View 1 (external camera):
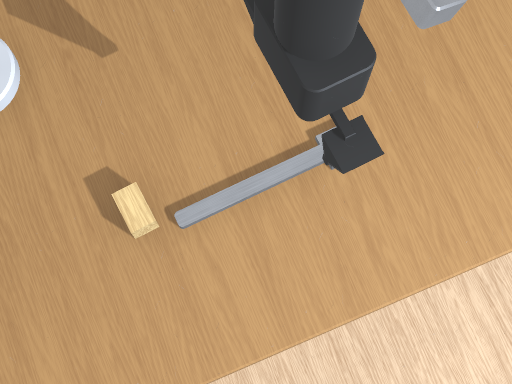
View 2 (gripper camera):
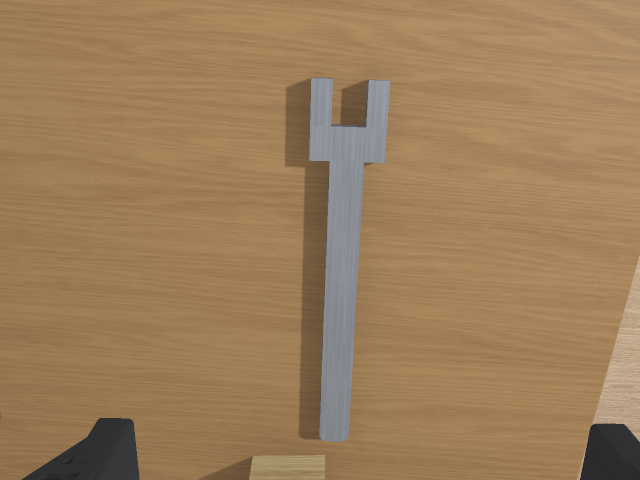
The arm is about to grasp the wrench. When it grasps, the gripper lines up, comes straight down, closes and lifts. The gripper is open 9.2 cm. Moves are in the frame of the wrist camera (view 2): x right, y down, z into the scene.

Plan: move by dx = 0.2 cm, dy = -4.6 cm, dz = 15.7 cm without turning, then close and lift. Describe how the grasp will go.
It's held firmly, and lifts cleanly.
